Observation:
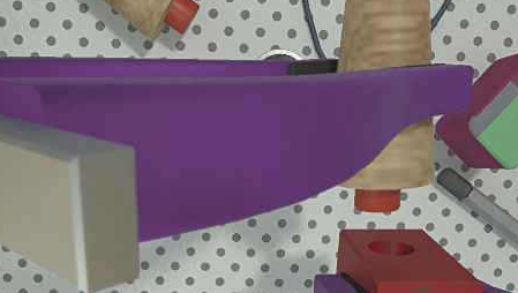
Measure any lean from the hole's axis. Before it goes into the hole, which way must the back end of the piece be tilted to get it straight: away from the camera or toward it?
The back end must be tilted 2° toward the camera.
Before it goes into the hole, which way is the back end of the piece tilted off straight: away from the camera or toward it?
The back end is tilted 2° away from the camera.
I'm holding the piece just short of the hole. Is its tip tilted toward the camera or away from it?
Toward the camera.
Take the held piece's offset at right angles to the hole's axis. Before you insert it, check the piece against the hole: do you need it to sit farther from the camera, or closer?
Farther
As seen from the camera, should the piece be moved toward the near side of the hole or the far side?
far
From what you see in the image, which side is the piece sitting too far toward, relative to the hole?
The left
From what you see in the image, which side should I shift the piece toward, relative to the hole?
The right
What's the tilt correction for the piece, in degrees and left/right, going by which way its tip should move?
3° left
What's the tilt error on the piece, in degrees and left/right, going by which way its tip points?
3° right
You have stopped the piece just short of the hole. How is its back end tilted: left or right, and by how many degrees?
Left, 3°
